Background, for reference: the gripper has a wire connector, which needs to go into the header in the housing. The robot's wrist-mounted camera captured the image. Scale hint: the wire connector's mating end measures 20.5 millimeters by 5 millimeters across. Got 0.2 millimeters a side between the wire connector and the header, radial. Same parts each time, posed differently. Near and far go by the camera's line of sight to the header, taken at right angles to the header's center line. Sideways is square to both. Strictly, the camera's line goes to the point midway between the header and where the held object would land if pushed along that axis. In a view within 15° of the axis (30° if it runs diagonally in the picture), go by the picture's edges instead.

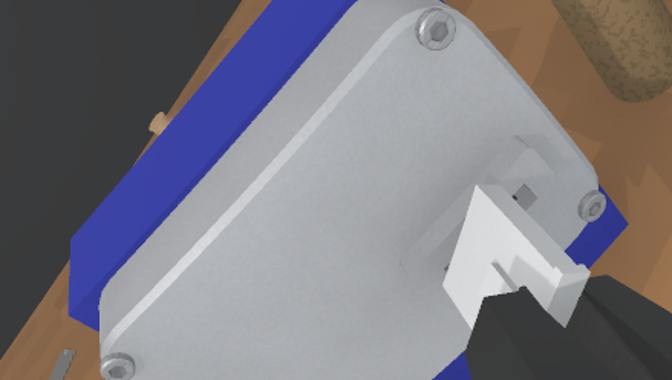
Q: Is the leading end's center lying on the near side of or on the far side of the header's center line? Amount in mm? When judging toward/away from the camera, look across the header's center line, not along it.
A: near side, 3.8 mm
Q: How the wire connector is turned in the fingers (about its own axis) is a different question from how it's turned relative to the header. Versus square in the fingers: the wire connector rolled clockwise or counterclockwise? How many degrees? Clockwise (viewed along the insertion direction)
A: clockwise, 5°

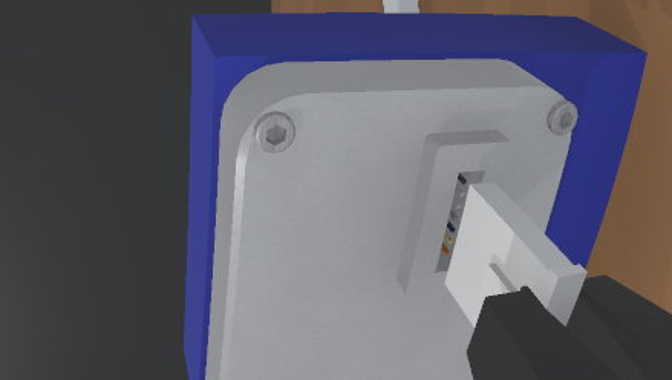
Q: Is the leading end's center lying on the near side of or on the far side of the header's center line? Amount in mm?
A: 0.0 mm
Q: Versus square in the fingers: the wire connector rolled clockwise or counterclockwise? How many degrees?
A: 0°

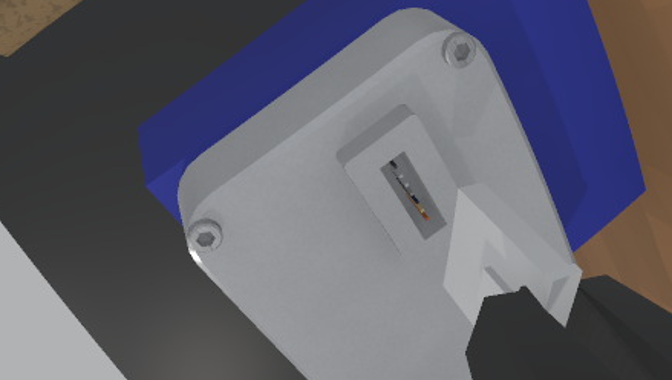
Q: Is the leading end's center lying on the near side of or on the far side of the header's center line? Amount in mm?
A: far side, 3.6 mm
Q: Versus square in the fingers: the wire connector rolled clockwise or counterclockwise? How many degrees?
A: counterclockwise, 5°
